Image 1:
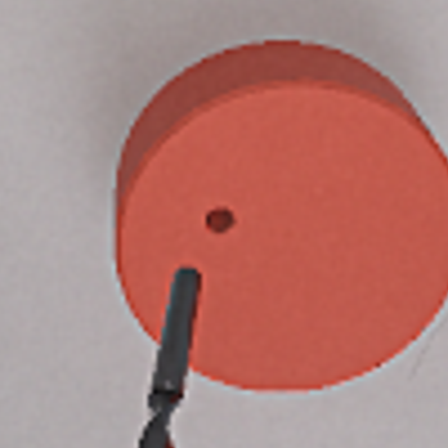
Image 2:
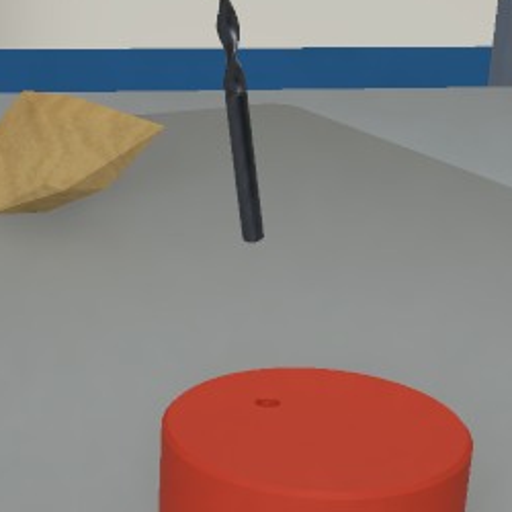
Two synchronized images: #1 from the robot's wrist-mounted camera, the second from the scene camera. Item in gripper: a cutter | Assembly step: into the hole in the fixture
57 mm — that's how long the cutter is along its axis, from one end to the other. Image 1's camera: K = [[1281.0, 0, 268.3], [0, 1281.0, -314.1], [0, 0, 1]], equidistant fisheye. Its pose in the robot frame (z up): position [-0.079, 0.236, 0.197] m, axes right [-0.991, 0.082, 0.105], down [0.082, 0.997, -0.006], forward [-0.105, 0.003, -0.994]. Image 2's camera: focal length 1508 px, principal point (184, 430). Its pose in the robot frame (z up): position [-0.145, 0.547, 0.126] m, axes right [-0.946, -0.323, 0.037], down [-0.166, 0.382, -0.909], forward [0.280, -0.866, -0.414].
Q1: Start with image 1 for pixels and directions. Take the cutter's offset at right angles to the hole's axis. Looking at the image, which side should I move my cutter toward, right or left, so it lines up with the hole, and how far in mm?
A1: Right, 5.4 mm
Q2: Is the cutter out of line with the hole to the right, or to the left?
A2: left
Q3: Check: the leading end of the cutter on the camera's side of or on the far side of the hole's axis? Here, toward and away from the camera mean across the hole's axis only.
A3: Camera's side
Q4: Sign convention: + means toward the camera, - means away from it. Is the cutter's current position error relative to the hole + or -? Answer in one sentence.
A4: The error is +.
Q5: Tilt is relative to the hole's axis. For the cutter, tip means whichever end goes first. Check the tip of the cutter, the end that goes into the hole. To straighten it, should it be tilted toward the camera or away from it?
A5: Away from it
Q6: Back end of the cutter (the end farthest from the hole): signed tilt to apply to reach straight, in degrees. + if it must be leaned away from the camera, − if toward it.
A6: -5.1°
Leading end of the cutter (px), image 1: (187, 276)
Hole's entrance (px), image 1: (220, 220)
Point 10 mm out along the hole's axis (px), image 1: (225, 248)
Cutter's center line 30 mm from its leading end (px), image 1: (161, 422)
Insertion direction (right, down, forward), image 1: [-0.11, 0.01, 0.99]
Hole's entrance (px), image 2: (267, 401)
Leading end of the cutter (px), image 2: (253, 239)
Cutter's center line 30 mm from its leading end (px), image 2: (232, 64)
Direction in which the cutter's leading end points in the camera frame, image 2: [0.13, 0.88, 0.45]
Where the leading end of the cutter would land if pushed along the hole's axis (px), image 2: (245, 387)
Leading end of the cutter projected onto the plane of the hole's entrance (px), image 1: (179, 195)
